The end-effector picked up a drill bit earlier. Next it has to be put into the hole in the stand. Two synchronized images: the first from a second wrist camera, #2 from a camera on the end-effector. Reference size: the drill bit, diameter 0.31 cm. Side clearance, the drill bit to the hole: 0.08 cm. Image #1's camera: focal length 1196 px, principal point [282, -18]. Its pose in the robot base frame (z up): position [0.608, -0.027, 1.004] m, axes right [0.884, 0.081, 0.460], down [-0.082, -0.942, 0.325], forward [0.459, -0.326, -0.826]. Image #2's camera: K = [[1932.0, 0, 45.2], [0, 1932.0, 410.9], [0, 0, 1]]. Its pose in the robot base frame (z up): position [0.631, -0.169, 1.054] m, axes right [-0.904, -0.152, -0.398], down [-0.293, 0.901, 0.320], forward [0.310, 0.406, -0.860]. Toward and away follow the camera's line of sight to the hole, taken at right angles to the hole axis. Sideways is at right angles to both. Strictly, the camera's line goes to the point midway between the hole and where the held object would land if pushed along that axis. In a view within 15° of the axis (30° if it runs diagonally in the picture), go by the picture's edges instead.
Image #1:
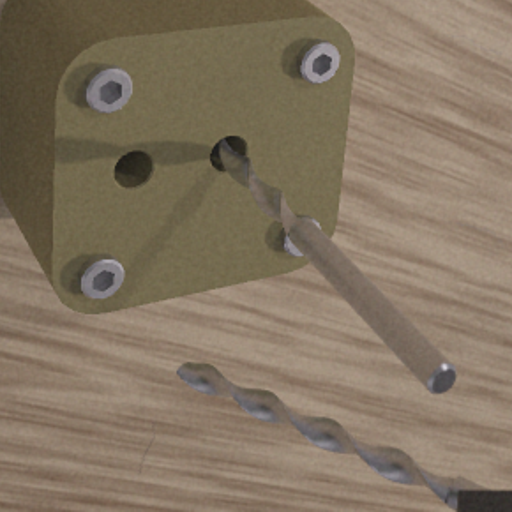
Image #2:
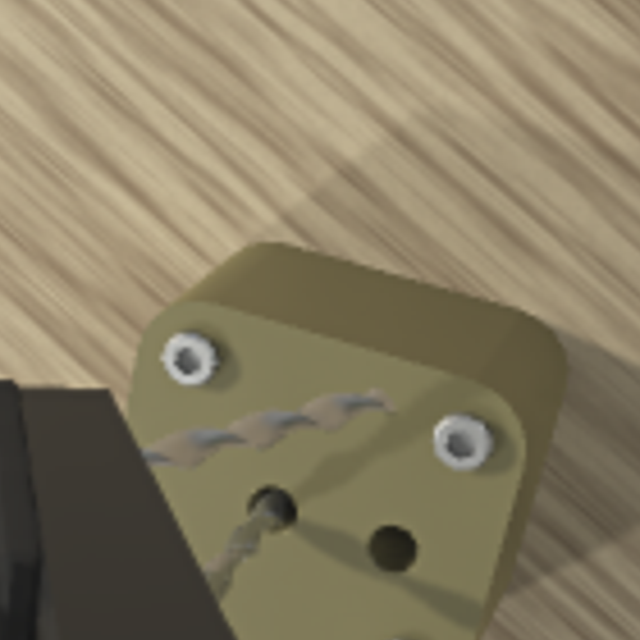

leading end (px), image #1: [184, 368]
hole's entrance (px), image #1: [133, 170]
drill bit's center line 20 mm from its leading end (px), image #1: [342, 440]
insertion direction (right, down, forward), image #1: [-0.46, -0.33, 0.83]
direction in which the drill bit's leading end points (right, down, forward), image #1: [-0.84, -0.20, 0.51]
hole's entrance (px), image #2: [393, 549]
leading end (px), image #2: [383, 400]
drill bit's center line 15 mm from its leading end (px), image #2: [249, 433]
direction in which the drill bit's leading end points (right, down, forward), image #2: [0.80, -0.18, 0.58]
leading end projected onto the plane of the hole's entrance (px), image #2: [417, 357]
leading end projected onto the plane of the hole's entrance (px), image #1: [144, 308]

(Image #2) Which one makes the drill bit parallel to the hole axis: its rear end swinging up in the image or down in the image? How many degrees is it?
2 degrees down

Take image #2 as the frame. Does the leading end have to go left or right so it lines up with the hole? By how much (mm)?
0.9 mm left

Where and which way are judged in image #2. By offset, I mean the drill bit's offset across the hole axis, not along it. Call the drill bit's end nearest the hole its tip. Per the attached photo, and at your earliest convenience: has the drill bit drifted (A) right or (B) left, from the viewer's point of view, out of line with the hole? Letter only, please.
A

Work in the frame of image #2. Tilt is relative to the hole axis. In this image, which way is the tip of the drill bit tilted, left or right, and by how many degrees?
Right, 29 degrees

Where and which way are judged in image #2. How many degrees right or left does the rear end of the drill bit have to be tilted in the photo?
29° right.

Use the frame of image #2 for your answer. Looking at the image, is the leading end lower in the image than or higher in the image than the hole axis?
higher

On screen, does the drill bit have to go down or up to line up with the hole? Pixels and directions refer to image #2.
Down

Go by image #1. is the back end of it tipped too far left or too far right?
right
